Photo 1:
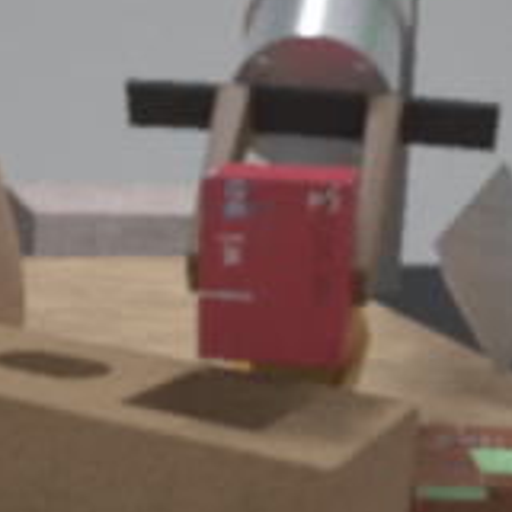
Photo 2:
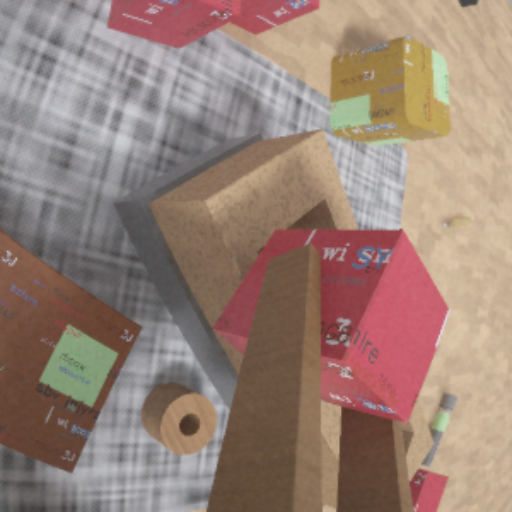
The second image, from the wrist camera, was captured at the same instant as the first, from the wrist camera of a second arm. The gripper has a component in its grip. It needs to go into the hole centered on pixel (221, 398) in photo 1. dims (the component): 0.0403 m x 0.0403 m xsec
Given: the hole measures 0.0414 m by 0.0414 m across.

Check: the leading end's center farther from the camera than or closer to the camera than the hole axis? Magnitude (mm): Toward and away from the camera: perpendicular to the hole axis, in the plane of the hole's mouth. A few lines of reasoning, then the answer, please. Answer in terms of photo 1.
Photo 1: leading end at (277, 346), hole at (221, 398)
Photo 2: leading end at (277, 312), hole at (312, 268)
Let g be the gap along the axis, d the offset away from photo 1's camera, and s the offset to the right in photo 1
s ≈ 14.6 mm
In photo 1 it looks 16.1 mm out along the axis: 0.96 g + 0.28 d - 0.01 s = 16.1
In photo 2 it looks 15.9 mm across the axis (down is positive): 0.88 d - 0.47 s = 15.9
Solving: g = 9.4 mm, d = 25.9 mm
Answer: farther, 25.9 mm
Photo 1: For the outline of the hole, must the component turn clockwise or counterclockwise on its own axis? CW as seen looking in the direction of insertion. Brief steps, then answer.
Across its leading end, its midline runs from (211, 341) to (343, 350)
Matched to the hole, that would run from (218, 337) to (339, 356)
So it's rolled about 19° counterclockwise
Answer: clockwise
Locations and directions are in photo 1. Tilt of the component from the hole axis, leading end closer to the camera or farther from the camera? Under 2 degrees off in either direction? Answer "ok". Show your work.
If it were straight, the component would be seen about 76° from end-on
It's seen about 75° from end-on
Its rear end leans 76 - 75 = 1° closer to the camera, so its leading end points farther from the camera
Answer: ok
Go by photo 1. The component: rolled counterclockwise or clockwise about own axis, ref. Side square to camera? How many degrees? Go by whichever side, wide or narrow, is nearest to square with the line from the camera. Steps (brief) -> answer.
Across its leading end, its midline runs from (211, 341) to (343, 350)
Square to the camera, that would run from (210, 343) to (343, 349)
So it's rolled about 6° clockwise
Answer: clockwise, 6 degrees
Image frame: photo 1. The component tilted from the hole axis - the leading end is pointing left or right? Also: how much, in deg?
right, 1 degree
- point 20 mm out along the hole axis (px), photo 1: (225, 326)
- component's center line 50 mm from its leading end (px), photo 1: (283, 174)
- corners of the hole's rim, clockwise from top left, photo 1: (115, 402), (192, 370), (321, 394), (256, 432)
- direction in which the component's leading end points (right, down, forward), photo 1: [-0.03, 0.97, 0.26]
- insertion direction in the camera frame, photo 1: [-0.05, 0.97, 0.24]
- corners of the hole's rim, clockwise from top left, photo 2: (256, 251), (325, 198), (356, 281), (298, 341)
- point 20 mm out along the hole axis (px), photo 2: (351, 271)
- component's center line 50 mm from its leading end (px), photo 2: (405, 331)
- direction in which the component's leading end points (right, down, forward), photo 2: [-0.79, 0.06, 0.62]
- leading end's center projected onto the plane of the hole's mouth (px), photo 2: (260, 308)
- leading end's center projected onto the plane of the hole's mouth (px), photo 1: (275, 376)
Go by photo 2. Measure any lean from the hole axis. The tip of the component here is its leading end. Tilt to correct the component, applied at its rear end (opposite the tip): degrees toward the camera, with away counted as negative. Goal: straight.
2°
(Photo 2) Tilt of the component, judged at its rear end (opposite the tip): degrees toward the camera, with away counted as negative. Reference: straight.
-2°
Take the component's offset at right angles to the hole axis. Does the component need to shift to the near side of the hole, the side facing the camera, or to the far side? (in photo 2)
far
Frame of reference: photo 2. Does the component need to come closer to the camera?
No.
